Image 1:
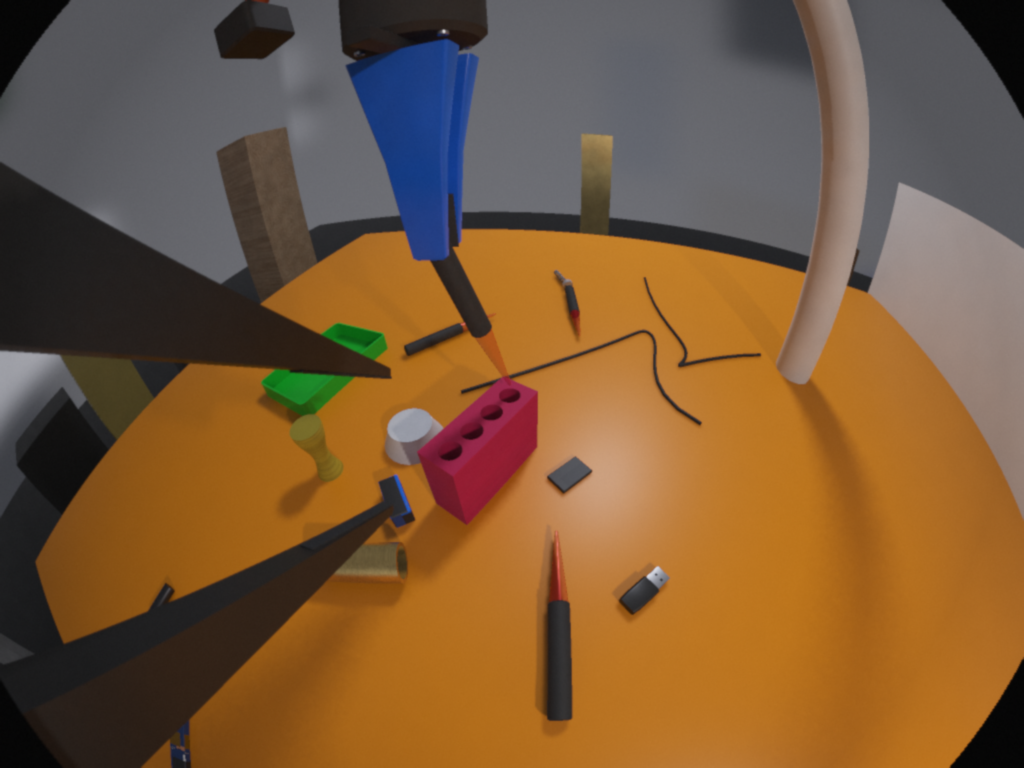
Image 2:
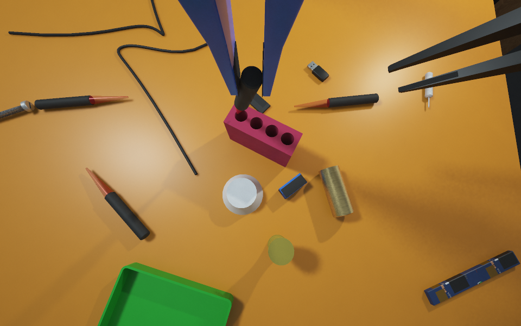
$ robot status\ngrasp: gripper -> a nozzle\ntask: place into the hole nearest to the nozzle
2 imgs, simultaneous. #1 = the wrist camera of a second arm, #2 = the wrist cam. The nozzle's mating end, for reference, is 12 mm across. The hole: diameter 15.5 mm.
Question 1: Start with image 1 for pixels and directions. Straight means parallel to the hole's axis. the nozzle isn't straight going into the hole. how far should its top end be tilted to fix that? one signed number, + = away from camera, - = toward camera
+7°

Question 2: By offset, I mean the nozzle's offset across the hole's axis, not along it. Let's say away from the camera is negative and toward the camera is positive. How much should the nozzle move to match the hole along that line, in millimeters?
+3 mm

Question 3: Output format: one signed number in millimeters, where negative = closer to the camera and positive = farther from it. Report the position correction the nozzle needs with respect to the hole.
-3

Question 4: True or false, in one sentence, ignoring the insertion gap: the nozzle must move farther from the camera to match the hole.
False, it must not move farther from the camera.

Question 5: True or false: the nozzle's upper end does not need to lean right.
false

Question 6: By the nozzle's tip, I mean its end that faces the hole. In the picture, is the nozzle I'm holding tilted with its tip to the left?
No
